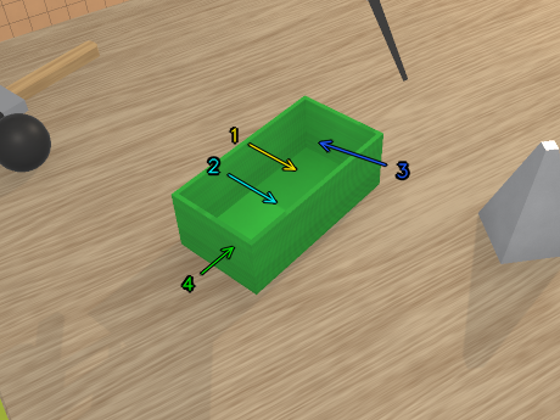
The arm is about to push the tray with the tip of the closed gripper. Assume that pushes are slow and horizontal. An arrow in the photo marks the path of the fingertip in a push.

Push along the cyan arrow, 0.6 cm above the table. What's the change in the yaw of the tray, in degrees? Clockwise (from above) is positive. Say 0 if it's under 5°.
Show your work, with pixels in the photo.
The push goes from (228, 174) to (275, 201).
In the photo, it goes mostly right.
The center of mass is at (282, 194). Projected to the push's height, it's at (283, 207).
The push's line passes through the center of mass.
Pushing right, through the center of mass, slides it with almost no turn.
Answer: 0
